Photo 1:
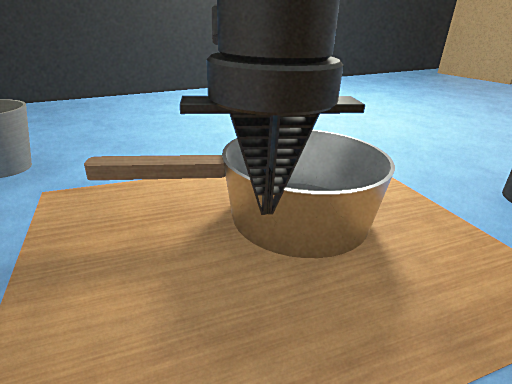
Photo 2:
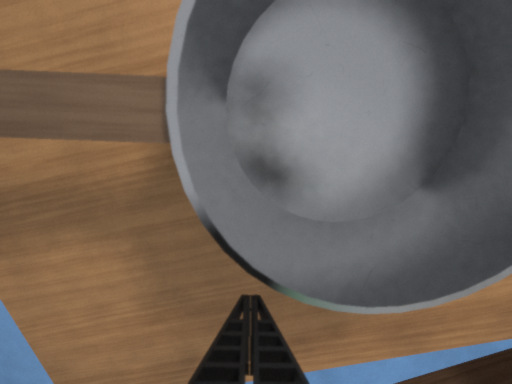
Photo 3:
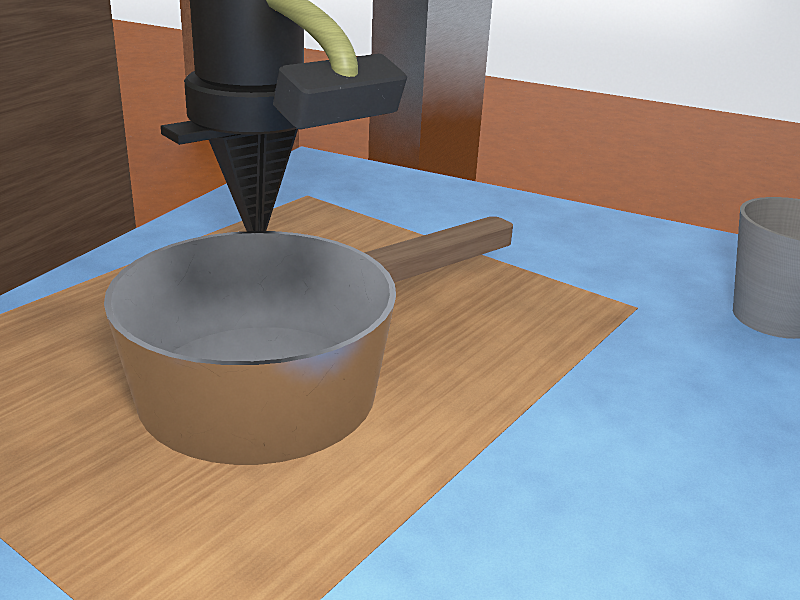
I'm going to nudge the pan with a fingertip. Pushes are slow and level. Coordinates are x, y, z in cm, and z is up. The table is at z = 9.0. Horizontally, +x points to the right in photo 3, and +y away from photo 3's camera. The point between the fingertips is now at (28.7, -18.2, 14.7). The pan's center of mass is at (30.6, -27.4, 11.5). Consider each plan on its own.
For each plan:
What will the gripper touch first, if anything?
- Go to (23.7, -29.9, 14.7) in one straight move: The pan
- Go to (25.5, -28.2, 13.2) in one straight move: The pan
